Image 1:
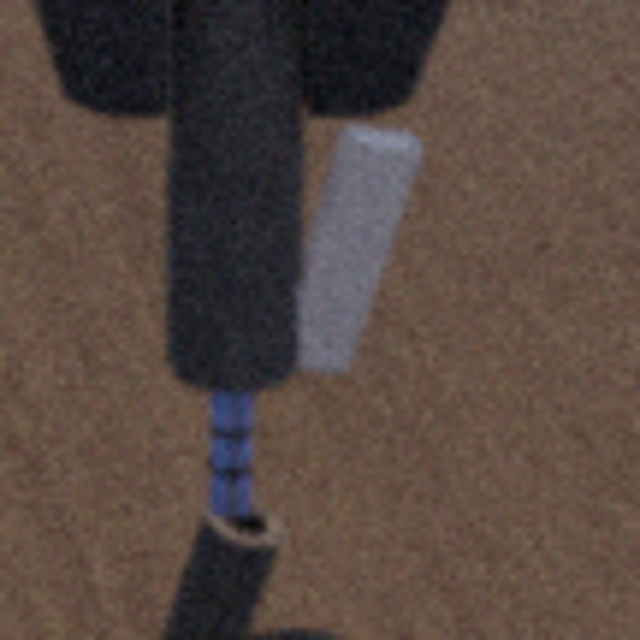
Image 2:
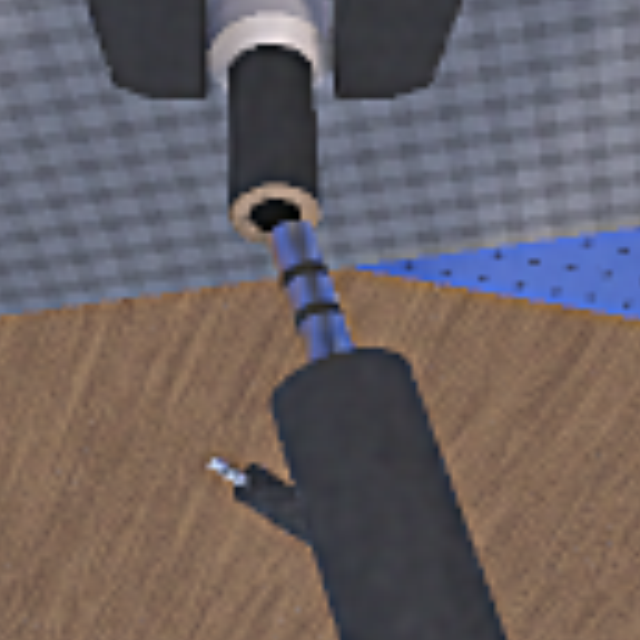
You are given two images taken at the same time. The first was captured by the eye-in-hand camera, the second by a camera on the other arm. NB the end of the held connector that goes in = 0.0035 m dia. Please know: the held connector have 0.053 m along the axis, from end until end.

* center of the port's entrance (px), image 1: [244, 521]
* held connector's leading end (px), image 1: [230, 510]
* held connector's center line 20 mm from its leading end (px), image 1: [233, 293]
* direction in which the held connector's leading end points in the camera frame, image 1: [-0.01, 0.90, 0.43]
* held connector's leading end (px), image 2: [288, 228]
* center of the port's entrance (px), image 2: [275, 215]
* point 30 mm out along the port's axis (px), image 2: [285, 565]
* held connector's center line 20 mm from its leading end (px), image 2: [364, 462]
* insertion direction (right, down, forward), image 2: [0.00, -0.73, 0.68]
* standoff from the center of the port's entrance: 0.5 mm
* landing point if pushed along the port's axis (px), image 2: [288, 224]
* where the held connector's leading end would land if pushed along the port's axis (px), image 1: [228, 515]

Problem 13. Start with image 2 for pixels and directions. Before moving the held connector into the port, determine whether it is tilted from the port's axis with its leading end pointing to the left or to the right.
left

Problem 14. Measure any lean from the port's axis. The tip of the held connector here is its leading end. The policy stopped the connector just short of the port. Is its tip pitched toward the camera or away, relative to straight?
Its tip is pitched toward the camera.

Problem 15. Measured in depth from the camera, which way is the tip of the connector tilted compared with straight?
Toward the camera

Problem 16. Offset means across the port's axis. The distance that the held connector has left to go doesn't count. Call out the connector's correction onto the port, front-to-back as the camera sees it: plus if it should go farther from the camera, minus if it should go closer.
-1.0 mm

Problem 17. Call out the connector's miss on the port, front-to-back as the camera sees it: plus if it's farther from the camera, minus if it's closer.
+1.0 mm
